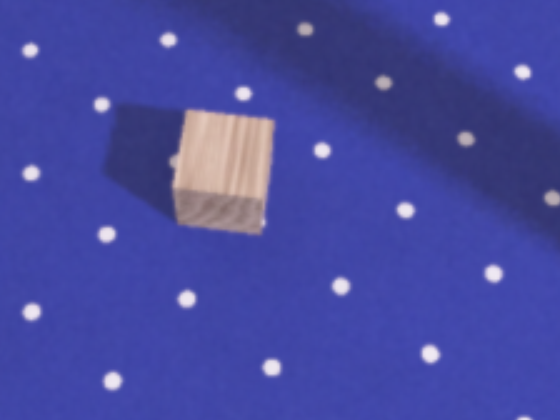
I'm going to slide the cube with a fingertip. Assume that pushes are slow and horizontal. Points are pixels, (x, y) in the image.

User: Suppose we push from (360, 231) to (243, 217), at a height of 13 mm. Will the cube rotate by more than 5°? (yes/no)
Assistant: yes

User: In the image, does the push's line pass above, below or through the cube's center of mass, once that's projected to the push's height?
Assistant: Below it

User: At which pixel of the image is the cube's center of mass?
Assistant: (224, 173)

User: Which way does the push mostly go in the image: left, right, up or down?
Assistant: left
